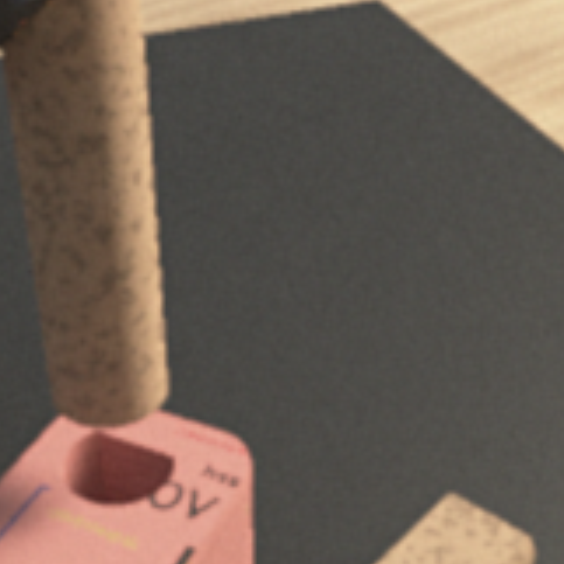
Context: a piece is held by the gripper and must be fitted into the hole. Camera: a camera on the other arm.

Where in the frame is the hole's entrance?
x=118, y=464
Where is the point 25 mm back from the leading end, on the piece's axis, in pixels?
x=94, y=249
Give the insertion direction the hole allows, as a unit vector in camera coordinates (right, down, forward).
[0.06, 0.82, 0.58]
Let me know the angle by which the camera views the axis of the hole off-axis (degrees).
46 degrees
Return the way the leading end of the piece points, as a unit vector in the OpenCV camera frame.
[0.05, 0.82, 0.57]
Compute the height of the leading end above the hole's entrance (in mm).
14.9 mm
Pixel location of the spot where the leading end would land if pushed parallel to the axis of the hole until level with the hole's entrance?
x=118, y=463
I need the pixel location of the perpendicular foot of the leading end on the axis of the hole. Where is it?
x=109, y=391
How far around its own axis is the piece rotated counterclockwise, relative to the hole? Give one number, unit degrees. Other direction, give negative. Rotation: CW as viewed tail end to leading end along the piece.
-2
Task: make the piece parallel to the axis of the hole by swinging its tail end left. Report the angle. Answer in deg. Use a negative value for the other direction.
1
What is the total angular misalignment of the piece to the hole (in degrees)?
1 degree
